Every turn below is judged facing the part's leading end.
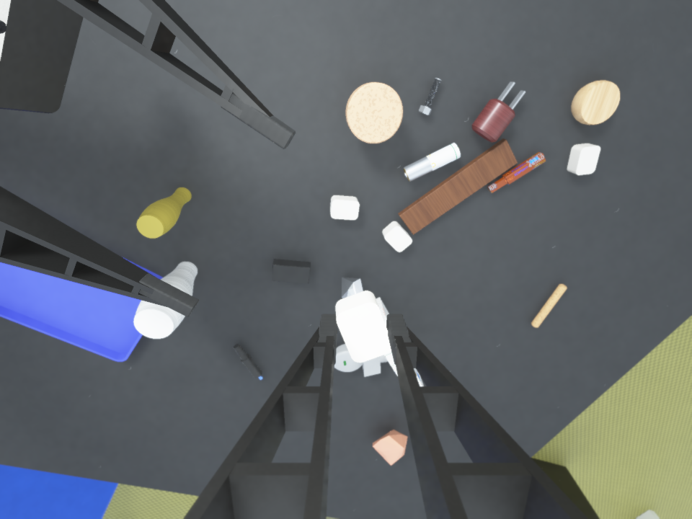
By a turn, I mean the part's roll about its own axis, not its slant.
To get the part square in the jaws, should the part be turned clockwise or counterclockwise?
Counterclockwise

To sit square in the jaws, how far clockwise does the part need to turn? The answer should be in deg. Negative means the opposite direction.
-20
